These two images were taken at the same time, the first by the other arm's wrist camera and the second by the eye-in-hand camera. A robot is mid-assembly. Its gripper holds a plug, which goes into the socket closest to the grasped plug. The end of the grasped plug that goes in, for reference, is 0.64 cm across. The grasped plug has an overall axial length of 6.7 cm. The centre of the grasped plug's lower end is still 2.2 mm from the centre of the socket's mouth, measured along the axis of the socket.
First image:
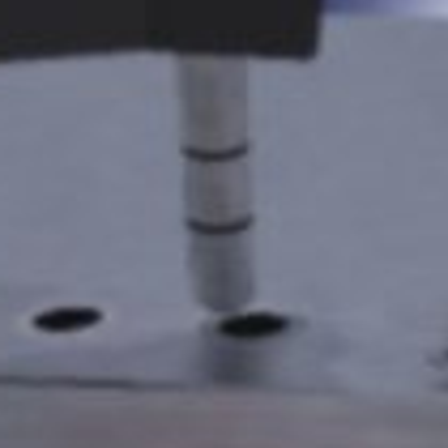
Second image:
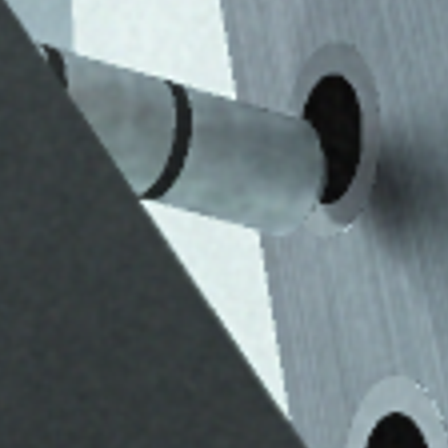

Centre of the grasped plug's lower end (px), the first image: [223, 303]
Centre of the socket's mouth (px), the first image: [253, 325]
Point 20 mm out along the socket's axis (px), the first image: [237, 126]
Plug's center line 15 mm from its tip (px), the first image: [216, 162]
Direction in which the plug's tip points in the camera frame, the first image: [0.00, 0.87, 0.49]
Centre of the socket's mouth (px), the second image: [330, 138]
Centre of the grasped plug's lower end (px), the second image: [302, 180]
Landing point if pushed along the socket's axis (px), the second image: [339, 185]
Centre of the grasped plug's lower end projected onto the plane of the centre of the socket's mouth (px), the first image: [225, 324]
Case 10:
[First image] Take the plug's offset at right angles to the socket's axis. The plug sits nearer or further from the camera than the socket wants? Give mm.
Further, 1 mm.
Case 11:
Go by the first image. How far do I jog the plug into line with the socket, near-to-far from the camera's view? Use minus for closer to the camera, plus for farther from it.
-1 mm
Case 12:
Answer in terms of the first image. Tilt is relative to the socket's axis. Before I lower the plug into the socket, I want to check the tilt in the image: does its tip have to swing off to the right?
Yes
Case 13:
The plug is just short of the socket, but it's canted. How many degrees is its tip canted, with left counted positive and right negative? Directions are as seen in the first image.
+2°
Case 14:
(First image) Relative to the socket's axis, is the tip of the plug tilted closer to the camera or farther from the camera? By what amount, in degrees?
8° farther
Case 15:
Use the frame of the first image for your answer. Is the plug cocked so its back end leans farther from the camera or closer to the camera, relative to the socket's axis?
Closer
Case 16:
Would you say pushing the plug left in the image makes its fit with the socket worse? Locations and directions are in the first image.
Yes
